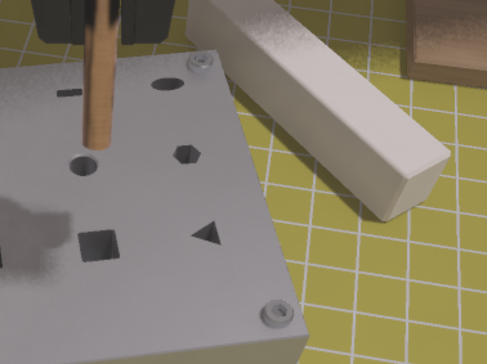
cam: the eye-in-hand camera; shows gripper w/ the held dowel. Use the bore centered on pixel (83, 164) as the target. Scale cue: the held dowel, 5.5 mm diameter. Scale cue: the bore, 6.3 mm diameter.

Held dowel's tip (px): (96, 142)
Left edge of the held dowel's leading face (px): (81, 141)
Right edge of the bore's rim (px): (96, 164)
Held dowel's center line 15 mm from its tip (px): (100, 56)
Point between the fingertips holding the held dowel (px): (103, 28)
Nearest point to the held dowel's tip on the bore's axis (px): (81, 57)
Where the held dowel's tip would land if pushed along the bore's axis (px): (95, 243)
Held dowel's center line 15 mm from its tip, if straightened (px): (96, 66)

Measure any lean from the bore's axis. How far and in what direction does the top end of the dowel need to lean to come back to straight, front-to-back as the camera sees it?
11.5° toward the camera

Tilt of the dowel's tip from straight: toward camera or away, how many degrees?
Toward, 11.5°

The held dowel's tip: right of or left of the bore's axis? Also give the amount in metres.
0.003 m right

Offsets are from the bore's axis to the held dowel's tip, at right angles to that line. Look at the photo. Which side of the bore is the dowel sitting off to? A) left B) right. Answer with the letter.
B

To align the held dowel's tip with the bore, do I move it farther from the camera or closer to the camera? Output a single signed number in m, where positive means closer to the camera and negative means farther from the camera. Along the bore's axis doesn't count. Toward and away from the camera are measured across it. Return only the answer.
-0.023

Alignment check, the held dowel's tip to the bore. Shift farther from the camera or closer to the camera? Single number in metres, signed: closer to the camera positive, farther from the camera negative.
-0.023
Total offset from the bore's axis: 0.023 m
